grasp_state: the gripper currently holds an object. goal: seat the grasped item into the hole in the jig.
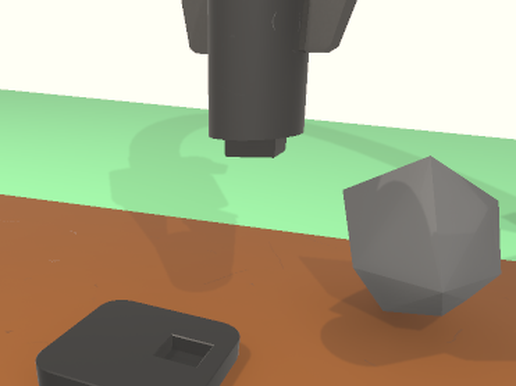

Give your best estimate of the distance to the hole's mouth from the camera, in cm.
19.0 cm
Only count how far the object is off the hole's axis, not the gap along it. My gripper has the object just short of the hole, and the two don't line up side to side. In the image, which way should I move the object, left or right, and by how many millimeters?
Left, 18.8 mm
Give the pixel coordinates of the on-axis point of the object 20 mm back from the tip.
(257, 84)
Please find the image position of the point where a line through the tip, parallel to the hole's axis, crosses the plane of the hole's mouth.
(236, 334)
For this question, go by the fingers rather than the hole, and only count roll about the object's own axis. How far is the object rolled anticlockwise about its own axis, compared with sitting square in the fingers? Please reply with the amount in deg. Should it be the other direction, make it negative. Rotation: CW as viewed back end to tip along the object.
22
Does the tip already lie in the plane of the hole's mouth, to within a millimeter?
No
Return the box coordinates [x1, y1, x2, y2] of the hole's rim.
[153, 334, 212, 366]
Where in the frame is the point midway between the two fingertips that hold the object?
(257, 52)
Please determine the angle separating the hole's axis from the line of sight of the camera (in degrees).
58
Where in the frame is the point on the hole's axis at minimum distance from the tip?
(193, 159)
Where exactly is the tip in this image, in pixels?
(255, 154)
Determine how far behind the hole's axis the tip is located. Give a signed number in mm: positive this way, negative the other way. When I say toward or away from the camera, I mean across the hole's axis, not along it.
14.2
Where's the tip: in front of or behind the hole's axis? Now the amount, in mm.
14.2 mm behind
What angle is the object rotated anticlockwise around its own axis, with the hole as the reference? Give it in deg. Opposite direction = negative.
2
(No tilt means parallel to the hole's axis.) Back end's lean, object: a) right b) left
b
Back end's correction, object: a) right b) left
a
